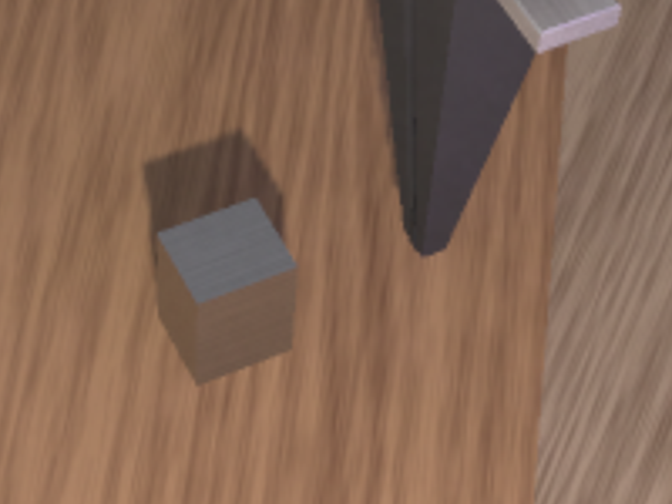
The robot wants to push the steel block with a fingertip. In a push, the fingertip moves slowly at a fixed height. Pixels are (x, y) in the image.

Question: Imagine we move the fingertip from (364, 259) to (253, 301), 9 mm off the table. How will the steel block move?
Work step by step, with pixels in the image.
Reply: In the image, it goes mostly left.
The center of mass is at (225, 292). Projected to the push's height, it's at (225, 312).
The push's line passes through the center of mass.
Pushing left, through the center of mass, slides it with almost no turn.
Answer: It slides along with almost no turn.
